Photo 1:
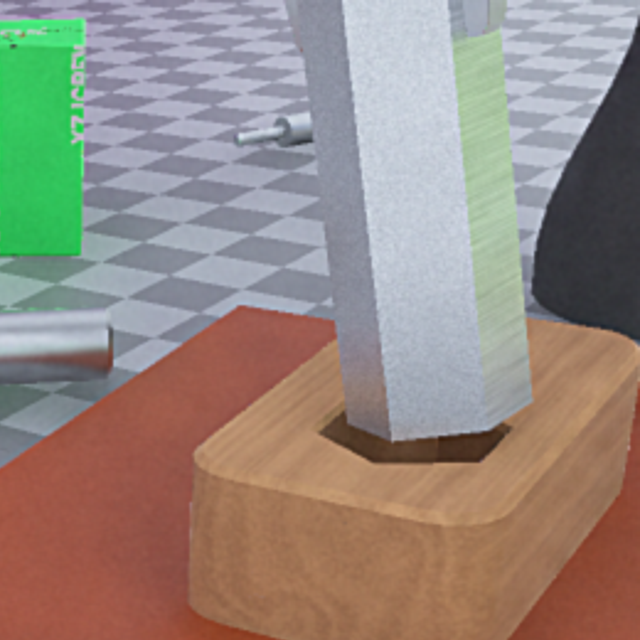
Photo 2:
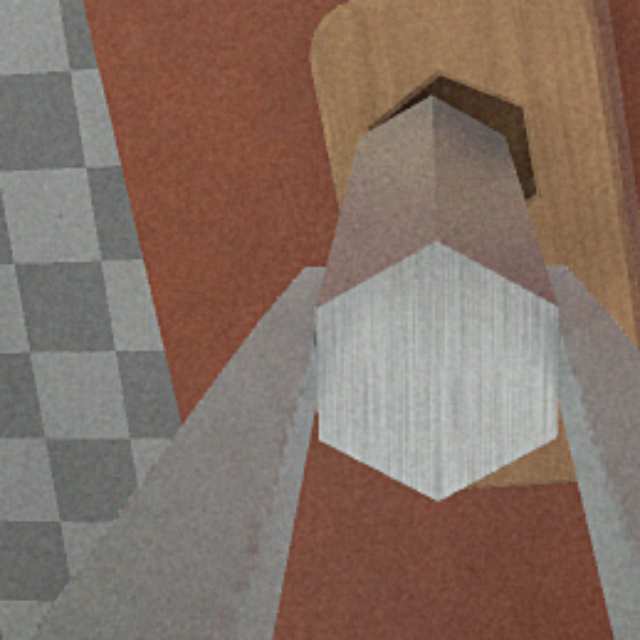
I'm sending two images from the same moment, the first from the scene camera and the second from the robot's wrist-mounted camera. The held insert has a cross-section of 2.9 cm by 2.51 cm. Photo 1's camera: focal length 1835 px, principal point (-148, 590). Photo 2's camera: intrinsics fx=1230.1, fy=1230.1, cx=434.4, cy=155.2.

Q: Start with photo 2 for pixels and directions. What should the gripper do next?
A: Tilt the held insert's back end 12° to the left, pivoting on its leading end. Turn it 10° anticlockwise, as seen from its back end. Move the held insert 3 mm to the right and 2 mm toward the top of the picture. Then guide it straight in.
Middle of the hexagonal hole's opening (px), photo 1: (410, 428)
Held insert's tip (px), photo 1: (438, 412)
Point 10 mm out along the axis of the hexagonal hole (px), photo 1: (416, 371)
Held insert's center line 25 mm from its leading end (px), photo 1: (423, 262)
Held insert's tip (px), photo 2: (432, 177)
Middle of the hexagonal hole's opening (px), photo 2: (454, 161)
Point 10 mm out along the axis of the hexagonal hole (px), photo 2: (443, 175)
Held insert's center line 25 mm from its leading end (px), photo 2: (433, 215)
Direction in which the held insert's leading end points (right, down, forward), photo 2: [-0.01, -0.22, 0.98]
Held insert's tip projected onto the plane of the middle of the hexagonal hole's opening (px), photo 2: (435, 173)
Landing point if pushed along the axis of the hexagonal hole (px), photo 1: (436, 429)
